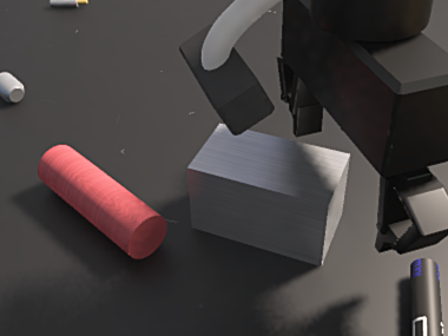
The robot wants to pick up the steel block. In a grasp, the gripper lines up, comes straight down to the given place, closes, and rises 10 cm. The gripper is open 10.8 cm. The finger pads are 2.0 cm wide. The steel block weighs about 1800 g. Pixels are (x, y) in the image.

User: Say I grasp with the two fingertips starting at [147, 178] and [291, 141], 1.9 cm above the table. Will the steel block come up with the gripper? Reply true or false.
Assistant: false
